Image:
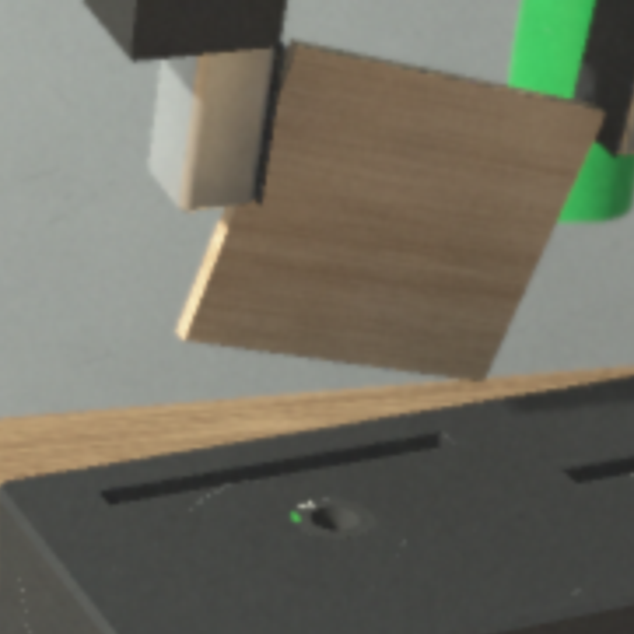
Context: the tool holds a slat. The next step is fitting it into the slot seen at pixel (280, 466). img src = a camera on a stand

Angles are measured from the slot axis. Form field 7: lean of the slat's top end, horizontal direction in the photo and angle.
Right, 17.5°

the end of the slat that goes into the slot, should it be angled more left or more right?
right

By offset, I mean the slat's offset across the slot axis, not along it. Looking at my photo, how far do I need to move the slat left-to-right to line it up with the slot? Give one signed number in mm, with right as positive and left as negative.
-6.9 mm

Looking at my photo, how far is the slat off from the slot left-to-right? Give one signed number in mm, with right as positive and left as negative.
+6.9 mm

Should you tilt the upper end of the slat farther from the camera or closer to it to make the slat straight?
closer

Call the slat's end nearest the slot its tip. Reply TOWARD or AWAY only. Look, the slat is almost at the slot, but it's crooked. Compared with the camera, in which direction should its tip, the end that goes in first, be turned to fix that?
AWAY

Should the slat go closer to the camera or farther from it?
Closer

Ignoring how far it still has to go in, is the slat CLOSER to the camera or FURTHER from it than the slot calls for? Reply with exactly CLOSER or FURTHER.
FURTHER
